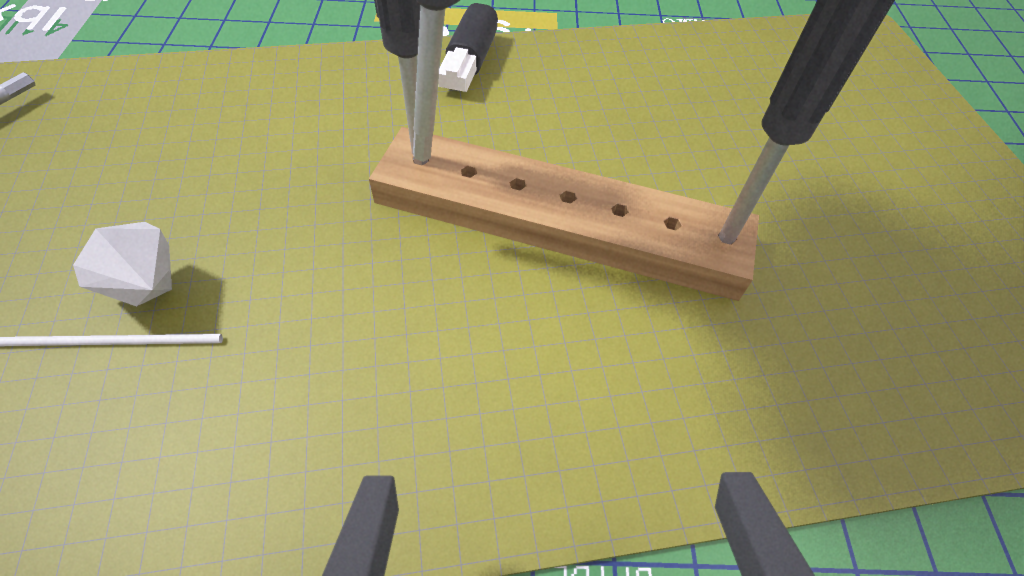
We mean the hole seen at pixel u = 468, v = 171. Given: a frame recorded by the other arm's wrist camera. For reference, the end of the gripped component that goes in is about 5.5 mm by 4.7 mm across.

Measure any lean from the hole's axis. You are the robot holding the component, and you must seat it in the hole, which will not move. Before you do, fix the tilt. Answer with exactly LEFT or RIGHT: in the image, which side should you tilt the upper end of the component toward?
LEFT
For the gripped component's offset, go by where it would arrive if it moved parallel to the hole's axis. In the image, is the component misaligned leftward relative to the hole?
Yes
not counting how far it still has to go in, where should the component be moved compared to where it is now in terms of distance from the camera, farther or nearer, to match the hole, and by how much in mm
farther, 15.9 mm
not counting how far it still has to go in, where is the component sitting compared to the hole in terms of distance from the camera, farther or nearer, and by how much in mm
nearer, 15.9 mm
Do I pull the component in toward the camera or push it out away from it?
Push it out away from the camera, 15.9 mm.
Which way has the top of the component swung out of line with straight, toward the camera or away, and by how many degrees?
Toward the camera, 3°
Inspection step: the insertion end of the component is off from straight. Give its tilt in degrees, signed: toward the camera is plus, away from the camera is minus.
-3°
